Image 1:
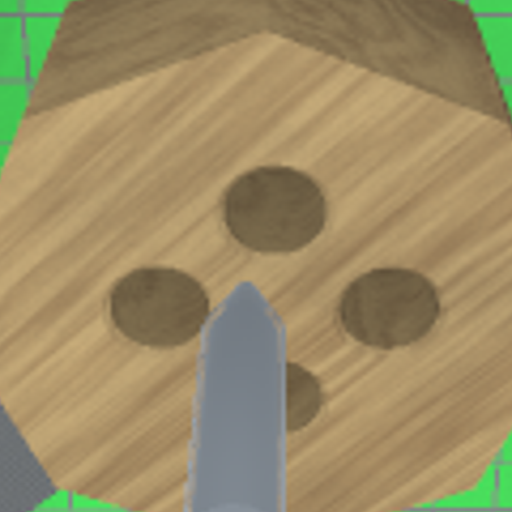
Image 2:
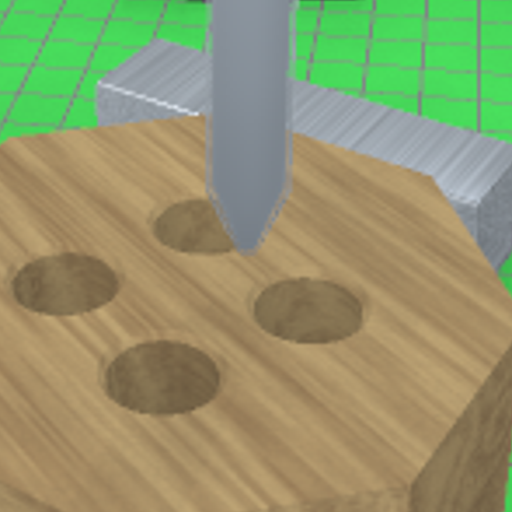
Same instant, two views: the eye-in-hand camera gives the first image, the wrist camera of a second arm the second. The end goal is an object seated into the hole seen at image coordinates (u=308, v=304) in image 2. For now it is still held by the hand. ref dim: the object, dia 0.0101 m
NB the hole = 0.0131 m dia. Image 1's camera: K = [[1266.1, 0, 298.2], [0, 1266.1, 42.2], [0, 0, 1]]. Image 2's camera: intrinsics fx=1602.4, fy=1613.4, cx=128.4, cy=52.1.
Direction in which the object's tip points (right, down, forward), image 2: [0.02, 0.88, 0.48]
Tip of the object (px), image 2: [247, 250]
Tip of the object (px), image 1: [246, 289]
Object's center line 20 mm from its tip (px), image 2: [249, 107]
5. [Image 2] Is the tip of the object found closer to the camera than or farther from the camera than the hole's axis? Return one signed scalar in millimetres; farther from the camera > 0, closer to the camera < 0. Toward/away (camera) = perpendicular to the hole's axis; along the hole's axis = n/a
4.3
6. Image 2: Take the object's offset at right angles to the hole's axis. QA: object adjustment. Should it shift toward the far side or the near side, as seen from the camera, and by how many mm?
Near side, 4.3 mm
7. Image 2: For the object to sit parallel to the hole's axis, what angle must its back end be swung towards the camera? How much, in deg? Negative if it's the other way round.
0
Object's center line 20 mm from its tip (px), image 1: [240, 399]
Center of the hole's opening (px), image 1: [275, 216]
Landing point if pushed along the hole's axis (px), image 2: [246, 279]
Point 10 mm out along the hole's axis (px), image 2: [311, 235]
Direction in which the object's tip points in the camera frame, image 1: [-0.01, -0.43, 0.90]
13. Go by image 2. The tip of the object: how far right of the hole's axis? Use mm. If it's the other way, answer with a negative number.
-7.6
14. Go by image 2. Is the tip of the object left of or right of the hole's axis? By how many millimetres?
7.6 mm left
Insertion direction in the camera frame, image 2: [0.02, 0.88, 0.48]
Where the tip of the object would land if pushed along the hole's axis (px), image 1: [247, 268]
